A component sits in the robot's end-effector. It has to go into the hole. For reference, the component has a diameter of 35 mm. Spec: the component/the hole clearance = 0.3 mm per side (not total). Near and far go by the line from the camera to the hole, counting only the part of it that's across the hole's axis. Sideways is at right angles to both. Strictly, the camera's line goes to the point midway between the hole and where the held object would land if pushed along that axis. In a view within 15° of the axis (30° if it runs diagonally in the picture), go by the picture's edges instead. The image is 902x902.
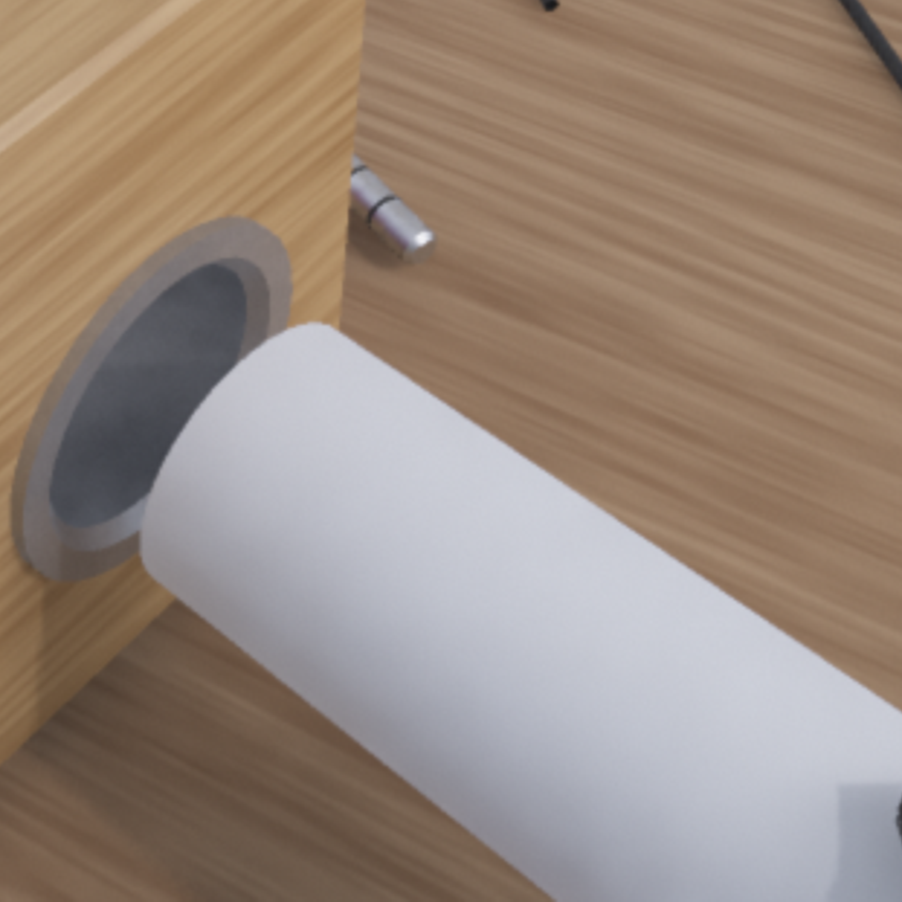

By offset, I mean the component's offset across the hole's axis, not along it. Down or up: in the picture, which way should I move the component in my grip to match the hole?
down
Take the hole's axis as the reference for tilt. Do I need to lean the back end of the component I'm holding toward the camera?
No.
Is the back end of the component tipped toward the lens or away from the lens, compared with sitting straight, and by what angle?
Toward the lens, 2°
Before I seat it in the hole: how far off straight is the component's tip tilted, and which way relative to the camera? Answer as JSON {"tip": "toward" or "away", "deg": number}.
{"tip": "away", "deg": 2}
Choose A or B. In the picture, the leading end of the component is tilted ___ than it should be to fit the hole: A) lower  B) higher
B
